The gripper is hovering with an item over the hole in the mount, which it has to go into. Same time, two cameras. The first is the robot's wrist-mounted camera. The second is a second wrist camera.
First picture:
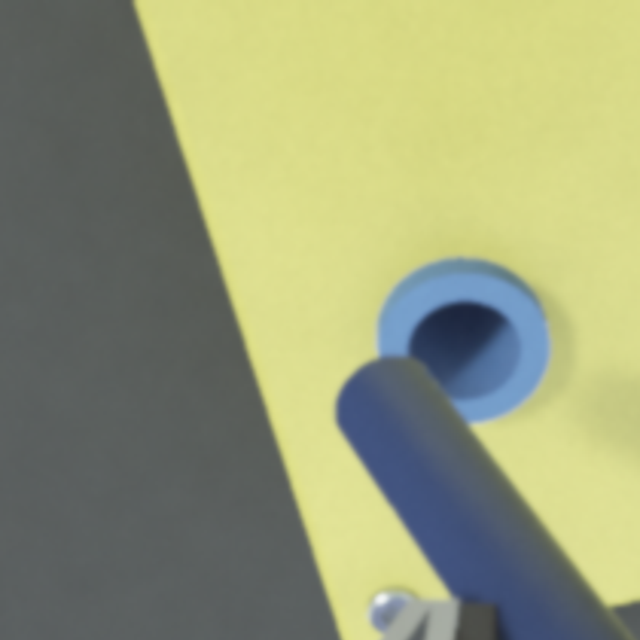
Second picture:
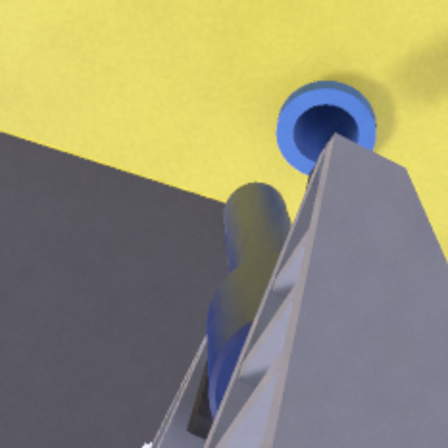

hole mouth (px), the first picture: (464, 351)
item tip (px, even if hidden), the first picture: (381, 398)
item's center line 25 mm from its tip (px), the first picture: (518, 589)
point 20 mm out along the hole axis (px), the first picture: (483, 492)
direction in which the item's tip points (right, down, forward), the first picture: [-0.44, -0.60, 0.67]
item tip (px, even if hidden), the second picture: (255, 211)
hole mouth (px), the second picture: (326, 134)
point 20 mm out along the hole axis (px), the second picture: (318, 207)
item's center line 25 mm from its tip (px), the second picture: (266, 270)
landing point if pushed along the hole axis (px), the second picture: (266, 154)
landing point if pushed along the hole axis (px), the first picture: (373, 293)
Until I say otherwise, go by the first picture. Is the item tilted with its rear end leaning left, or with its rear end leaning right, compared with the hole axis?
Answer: right
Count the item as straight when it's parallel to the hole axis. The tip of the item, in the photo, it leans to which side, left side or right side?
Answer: left
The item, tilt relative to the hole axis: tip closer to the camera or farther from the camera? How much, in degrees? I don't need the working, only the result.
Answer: closer, 1 degree
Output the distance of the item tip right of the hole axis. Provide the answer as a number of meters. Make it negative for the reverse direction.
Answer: -0.0066
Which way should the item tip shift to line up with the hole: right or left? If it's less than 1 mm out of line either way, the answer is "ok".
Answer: right
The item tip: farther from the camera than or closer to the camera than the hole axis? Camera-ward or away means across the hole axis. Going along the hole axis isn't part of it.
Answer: closer
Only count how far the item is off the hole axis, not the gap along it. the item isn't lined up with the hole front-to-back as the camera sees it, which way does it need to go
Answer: back, away from the camera
